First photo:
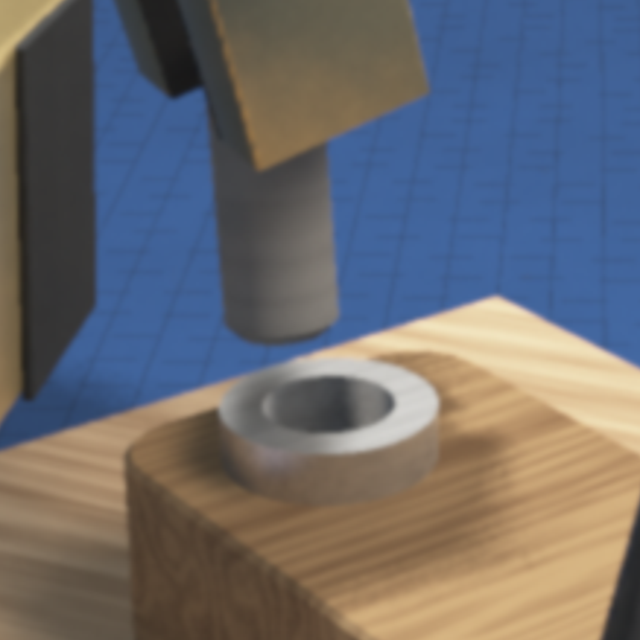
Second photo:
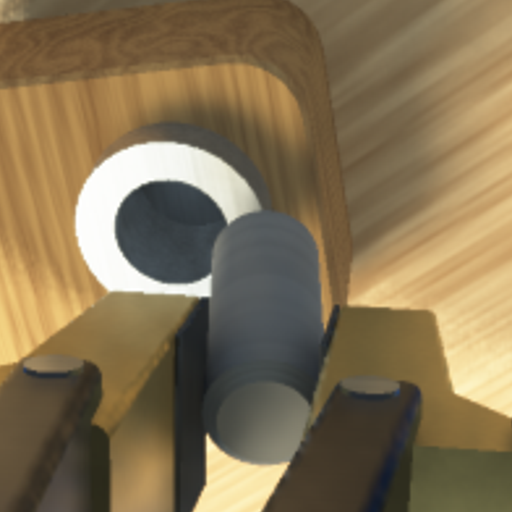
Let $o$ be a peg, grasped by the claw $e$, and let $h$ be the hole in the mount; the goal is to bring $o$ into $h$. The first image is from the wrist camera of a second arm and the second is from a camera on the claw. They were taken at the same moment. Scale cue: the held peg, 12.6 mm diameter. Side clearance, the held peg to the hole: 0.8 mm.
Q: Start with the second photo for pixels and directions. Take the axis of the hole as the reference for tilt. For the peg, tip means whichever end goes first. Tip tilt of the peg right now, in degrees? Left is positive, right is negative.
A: +5.8°
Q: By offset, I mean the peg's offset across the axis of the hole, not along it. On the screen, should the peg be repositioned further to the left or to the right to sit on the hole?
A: It should be repositioned further to the left.
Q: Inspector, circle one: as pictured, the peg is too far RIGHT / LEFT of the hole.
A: Right
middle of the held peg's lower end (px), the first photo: x=282, y=331
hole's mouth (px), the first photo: x=329, y=403
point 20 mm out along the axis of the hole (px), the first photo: x=325, y=232
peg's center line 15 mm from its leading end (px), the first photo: x=272, y=202
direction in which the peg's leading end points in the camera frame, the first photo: [0.04, 0.96, 0.29]
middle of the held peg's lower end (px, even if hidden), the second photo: x=265, y=253
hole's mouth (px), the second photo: x=171, y=233
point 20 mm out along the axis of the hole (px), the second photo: x=142, y=315
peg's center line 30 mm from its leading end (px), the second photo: x=265, y=390
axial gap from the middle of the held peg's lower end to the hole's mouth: 3.8 mm
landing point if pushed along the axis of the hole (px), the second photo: x=269, y=238
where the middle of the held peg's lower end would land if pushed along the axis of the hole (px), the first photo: x=283, y=362
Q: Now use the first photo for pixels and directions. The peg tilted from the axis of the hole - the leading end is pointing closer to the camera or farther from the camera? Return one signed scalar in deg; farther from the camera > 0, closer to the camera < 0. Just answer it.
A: -5.5
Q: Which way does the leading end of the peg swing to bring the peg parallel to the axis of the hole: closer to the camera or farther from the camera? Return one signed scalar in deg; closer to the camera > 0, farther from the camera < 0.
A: -5.5
